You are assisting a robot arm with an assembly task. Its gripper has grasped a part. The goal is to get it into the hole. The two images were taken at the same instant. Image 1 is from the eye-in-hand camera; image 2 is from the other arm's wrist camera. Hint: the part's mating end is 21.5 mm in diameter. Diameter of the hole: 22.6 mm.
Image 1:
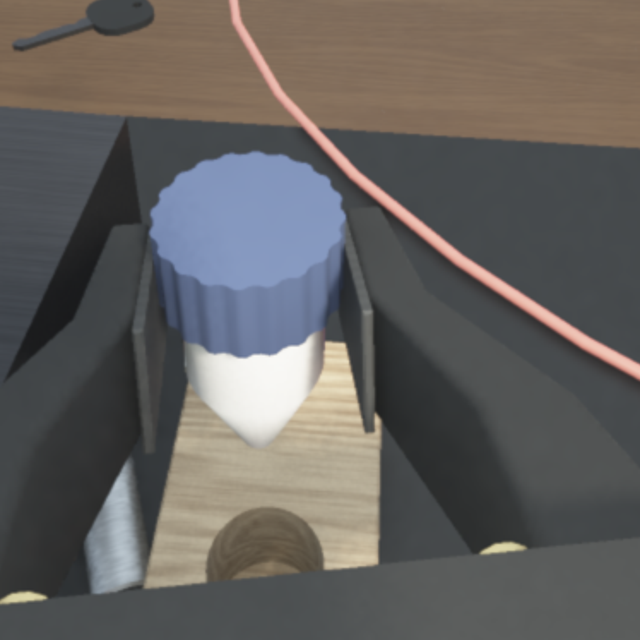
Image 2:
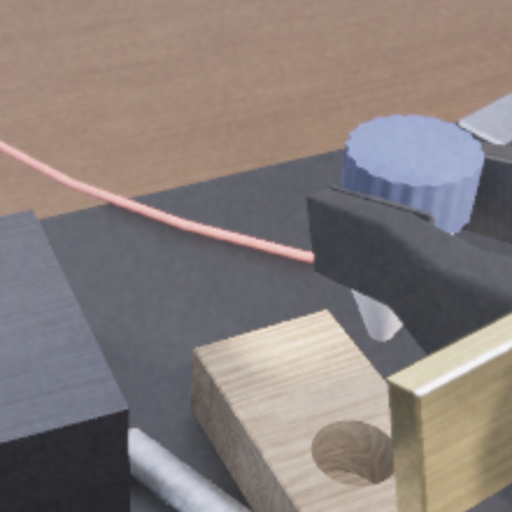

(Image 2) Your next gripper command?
It's lined up and straight, so push it straight in.
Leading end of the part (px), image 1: (259, 433)
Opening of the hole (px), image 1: (265, 565)
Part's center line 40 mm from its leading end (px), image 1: (250, 259)
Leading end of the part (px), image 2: (380, 333)
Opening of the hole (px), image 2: (354, 452)
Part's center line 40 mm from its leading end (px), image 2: (407, 185)
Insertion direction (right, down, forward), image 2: [0.01, 0.71, 0.71]
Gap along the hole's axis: 41.6 mm
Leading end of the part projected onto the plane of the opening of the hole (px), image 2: (354, 451)
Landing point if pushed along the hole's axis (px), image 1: (266, 563)
